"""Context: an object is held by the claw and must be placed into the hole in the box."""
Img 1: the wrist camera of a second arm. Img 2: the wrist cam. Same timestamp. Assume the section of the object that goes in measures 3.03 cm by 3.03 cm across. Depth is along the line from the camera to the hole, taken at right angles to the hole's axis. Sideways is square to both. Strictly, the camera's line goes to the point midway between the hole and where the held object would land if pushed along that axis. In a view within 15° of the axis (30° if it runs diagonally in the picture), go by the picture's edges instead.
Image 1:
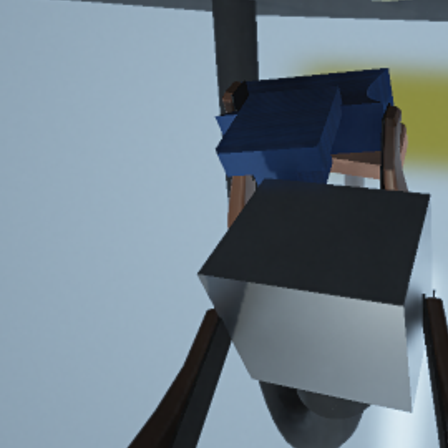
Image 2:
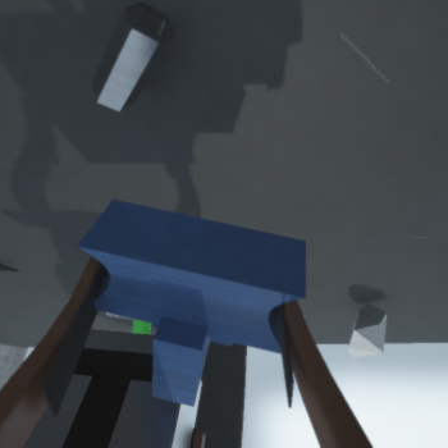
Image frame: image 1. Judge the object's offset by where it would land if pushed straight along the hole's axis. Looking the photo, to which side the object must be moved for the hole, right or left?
Right

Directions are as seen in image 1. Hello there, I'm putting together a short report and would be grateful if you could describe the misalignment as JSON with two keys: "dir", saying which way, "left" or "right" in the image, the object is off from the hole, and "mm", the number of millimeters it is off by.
{"dir": "left", "mm": 29}

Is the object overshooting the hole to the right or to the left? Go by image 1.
left

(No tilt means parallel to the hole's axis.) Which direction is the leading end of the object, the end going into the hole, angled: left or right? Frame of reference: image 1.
right

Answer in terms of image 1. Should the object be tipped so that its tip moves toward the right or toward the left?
Its tip should move toward the left.

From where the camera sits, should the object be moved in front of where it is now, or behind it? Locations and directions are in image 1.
behind
